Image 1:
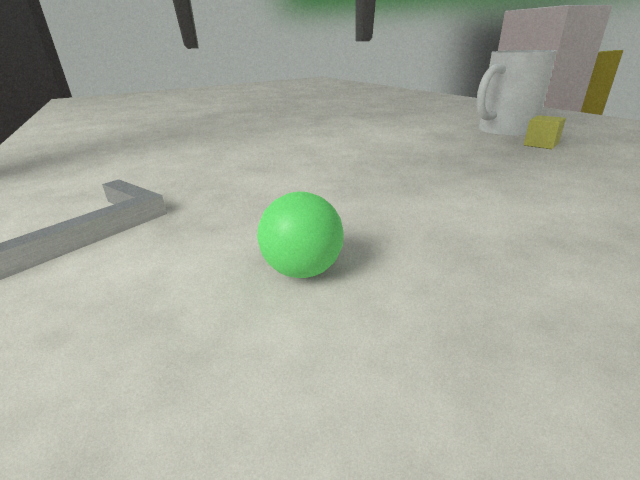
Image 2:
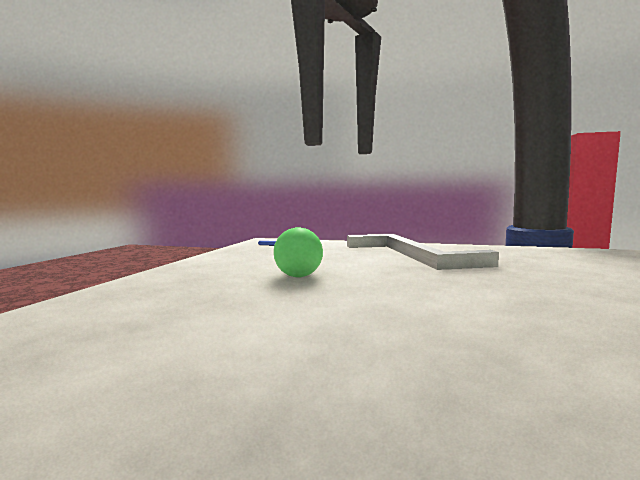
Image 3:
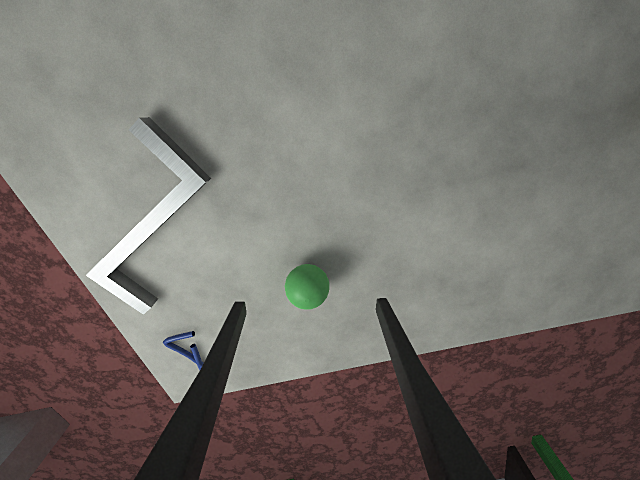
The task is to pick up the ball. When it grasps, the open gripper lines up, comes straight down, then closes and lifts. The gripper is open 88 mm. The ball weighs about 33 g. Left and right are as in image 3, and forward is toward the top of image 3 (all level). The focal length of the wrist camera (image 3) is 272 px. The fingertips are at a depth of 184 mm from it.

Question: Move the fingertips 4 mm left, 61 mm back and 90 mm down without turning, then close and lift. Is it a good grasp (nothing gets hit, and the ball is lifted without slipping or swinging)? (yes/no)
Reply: yes
